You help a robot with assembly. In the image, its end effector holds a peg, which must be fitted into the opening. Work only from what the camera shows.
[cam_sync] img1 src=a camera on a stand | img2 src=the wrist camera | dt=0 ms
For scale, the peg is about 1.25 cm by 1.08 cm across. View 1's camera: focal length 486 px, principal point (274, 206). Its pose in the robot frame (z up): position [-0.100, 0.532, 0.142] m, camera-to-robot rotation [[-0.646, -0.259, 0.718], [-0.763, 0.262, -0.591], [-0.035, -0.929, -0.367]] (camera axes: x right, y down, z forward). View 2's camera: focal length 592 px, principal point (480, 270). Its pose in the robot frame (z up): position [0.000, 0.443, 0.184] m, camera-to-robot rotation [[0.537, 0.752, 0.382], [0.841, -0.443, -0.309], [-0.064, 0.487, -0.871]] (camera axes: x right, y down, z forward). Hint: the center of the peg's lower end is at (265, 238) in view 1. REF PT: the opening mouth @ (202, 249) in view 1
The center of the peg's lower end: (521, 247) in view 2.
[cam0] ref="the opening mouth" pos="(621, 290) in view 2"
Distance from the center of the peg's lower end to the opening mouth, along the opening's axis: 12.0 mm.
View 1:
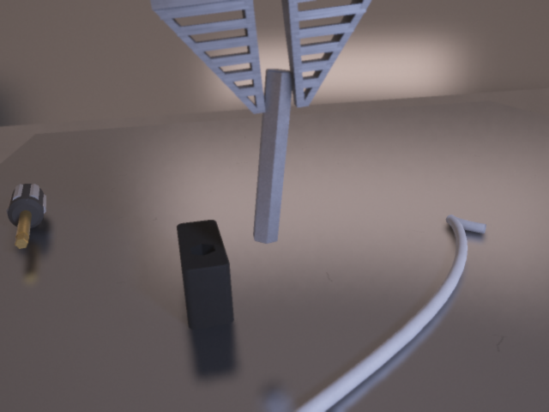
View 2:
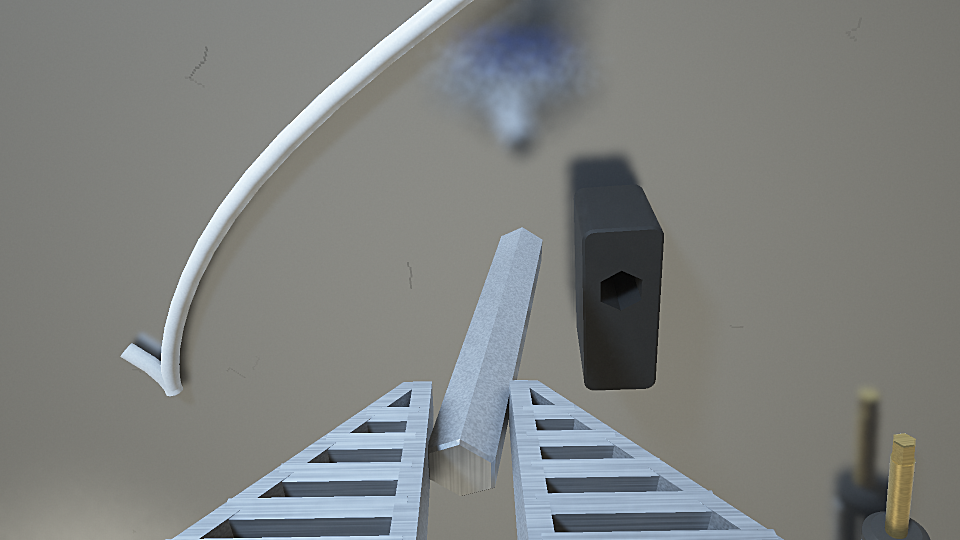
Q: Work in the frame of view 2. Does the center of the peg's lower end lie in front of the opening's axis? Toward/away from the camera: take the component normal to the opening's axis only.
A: Yes

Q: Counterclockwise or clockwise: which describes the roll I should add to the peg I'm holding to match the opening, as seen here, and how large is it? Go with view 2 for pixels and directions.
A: Counterclockwise, 6°.

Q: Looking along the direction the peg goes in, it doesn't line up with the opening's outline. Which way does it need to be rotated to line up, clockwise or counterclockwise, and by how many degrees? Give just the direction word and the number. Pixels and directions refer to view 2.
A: counterclockwise 6

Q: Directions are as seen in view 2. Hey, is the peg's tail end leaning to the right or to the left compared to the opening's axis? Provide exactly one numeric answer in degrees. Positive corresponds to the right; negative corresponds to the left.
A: -7

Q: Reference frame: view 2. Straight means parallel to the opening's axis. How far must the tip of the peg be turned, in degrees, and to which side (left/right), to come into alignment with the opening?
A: 7 degrees, left
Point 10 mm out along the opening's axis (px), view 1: (201, 231)
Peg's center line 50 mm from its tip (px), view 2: (489, 365)
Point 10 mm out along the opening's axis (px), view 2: (626, 309)
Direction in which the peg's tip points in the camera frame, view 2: [0.19, -0.48, 0.86]
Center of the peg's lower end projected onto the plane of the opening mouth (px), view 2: (521, 228)
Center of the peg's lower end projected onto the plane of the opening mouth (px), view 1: (266, 261)

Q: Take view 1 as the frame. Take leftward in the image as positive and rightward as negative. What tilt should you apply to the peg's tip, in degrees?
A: -7°
